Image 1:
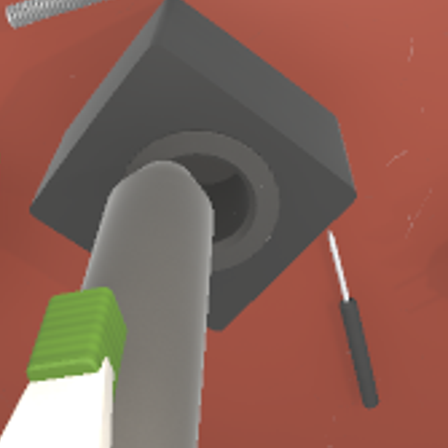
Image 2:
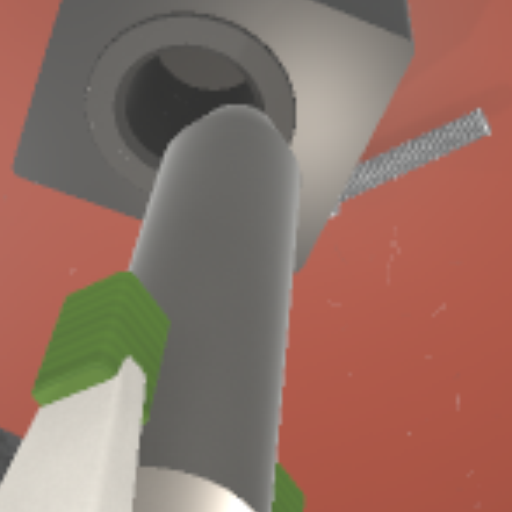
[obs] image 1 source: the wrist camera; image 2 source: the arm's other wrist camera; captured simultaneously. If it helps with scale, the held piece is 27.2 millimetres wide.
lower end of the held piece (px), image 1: [164, 187]
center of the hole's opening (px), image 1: [198, 205]
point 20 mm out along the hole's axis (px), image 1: [194, 244]
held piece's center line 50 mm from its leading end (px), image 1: [144, 297]
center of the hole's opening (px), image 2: [188, 114]
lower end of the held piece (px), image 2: [238, 138]
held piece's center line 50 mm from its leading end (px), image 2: [210, 281]
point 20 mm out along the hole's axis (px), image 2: [175, 162]
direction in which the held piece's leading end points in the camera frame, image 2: [0.08, -0.62, 0.78]
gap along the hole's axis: 2.3 mm
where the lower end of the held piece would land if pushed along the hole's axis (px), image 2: [239, 132]
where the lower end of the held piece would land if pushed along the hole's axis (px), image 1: [165, 182]

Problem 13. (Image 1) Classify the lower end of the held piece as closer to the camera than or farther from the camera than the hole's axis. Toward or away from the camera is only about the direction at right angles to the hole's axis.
closer

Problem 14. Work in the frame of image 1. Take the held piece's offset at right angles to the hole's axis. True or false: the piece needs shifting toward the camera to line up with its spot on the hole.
False

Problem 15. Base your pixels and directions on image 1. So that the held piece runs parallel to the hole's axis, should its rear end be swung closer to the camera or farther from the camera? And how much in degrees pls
0°

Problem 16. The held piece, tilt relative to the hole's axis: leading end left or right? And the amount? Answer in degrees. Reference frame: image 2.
0°

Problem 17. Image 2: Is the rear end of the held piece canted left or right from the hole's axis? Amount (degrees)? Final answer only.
0°
